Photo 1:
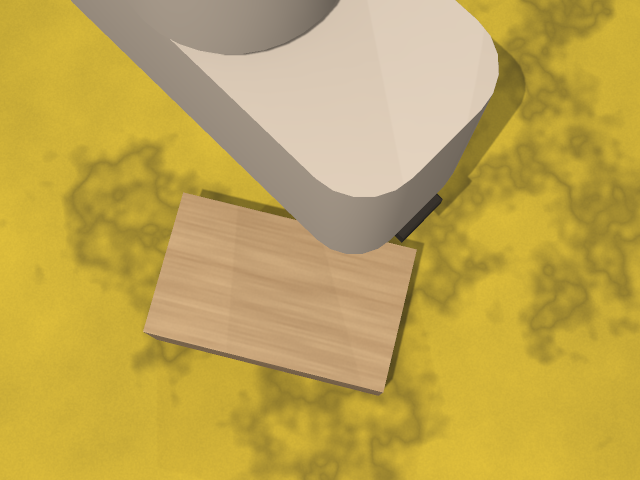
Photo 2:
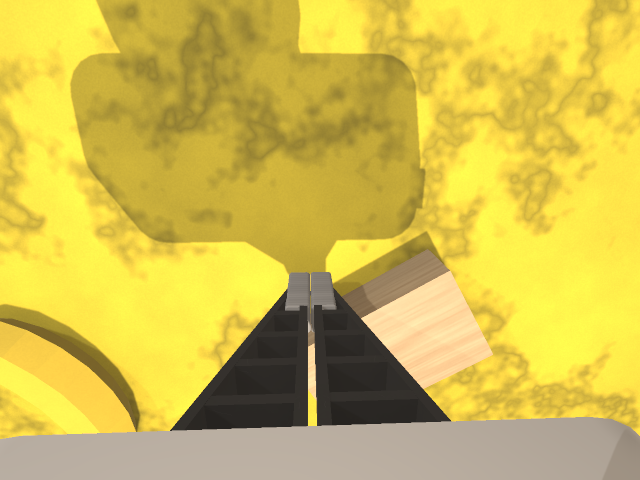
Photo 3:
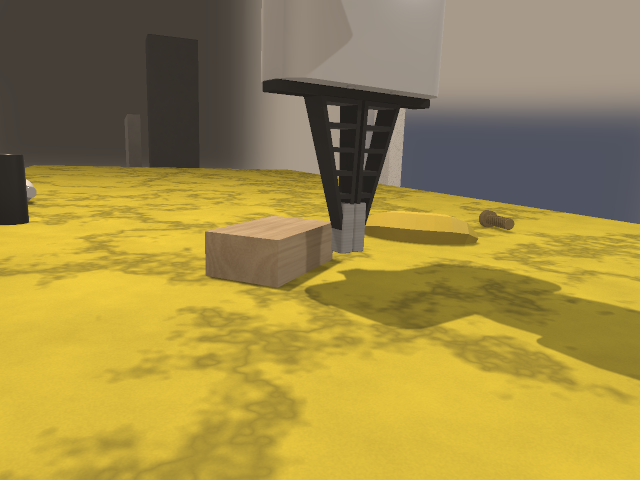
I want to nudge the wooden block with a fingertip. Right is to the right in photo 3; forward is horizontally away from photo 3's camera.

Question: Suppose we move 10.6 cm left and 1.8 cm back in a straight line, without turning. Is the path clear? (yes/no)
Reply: no
